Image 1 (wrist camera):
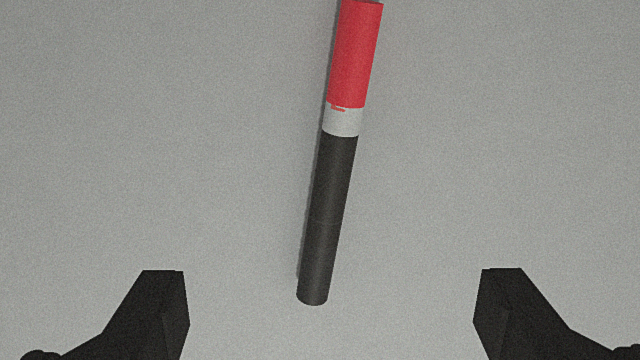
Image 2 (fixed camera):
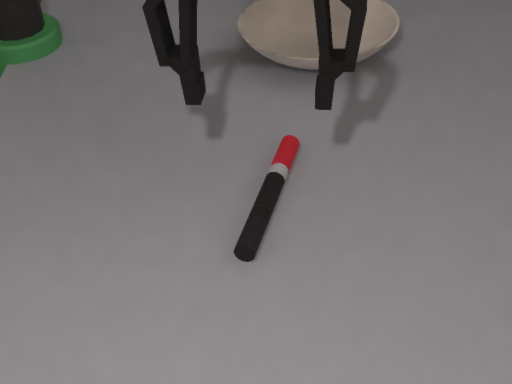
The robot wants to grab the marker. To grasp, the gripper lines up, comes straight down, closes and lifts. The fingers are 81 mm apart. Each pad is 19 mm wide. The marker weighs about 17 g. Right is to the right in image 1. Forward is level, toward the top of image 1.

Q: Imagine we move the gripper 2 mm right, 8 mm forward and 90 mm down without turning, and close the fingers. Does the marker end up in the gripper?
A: Yes.

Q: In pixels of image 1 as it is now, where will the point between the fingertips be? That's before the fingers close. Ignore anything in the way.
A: [328, 149]

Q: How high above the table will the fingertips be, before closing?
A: 4 mm

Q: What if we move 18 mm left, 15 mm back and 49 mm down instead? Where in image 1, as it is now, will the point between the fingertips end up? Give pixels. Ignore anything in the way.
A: [278, 247]
